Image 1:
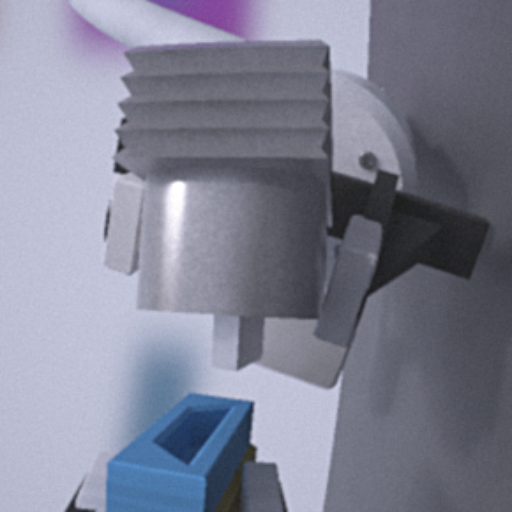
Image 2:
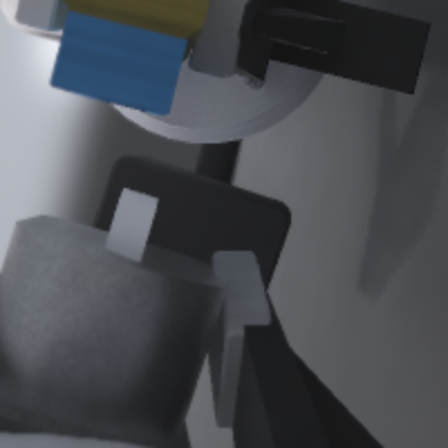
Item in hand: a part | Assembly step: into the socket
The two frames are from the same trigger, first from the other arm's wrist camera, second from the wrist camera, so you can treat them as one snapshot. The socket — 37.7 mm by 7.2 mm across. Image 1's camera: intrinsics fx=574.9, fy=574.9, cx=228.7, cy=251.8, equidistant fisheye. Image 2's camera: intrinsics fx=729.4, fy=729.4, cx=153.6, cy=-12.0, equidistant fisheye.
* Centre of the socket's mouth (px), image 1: (195, 425)
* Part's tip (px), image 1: (237, 363)
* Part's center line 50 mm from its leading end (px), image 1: (251, 103)
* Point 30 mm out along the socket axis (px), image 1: (208, 266)
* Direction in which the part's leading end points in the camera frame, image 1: [-0.06, 0.99, -0.11]
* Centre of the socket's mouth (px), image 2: (118, 104)
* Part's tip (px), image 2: (139, 193)
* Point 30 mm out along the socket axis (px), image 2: (73, 285)
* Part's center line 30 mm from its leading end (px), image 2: (84, 372)
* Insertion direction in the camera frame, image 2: [0.24, -0.96, 0.17]
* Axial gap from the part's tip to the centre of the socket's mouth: 12.5 mm
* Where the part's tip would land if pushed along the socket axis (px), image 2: (159, 114)
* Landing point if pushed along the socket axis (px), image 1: (231, 427)
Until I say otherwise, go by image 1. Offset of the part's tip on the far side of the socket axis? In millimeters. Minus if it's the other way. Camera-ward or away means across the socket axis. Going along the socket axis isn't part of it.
0.6
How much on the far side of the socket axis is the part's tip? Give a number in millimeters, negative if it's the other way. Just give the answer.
0.6
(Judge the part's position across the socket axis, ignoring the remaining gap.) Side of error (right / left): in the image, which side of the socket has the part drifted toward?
Right
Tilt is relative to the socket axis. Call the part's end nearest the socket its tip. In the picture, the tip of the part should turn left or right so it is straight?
left
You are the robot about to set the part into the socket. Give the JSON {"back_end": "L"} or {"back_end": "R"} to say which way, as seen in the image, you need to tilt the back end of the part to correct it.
{"back_end": "R"}
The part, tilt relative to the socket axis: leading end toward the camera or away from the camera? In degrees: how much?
Toward, 6°
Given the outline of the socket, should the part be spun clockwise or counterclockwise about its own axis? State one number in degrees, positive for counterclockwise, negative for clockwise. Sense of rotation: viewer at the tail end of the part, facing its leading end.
0
